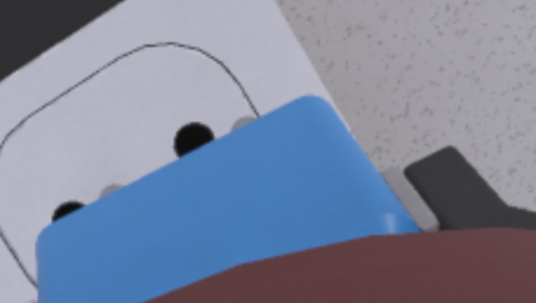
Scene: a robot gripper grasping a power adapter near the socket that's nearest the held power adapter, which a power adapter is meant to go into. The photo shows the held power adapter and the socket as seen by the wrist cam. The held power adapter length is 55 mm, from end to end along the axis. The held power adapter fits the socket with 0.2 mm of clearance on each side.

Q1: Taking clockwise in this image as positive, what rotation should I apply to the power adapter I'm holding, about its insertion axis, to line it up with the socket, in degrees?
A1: -4°

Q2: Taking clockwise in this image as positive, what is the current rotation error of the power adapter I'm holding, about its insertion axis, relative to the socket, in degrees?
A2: +4°

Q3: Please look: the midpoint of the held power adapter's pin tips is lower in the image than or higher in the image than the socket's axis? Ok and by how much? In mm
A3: 3 mm higher

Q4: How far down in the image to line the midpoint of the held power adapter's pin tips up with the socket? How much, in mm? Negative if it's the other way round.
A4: 3

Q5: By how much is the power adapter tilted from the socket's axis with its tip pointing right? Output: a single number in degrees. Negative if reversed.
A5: 1

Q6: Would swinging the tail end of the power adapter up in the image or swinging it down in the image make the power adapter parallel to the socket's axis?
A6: Up

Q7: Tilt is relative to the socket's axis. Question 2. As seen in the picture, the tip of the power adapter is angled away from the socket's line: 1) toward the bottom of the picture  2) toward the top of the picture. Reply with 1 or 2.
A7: 2

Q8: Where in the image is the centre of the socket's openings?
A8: (133, 183)

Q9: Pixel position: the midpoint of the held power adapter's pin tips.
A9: (180, 165)

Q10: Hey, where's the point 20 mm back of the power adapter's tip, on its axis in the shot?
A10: (199, 221)

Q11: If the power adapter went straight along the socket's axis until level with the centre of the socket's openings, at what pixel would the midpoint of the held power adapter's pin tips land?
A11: (178, 163)

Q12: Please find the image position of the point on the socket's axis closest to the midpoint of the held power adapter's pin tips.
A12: (134, 184)

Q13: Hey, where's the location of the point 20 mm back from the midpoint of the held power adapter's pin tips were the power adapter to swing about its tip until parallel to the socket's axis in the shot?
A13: (205, 177)
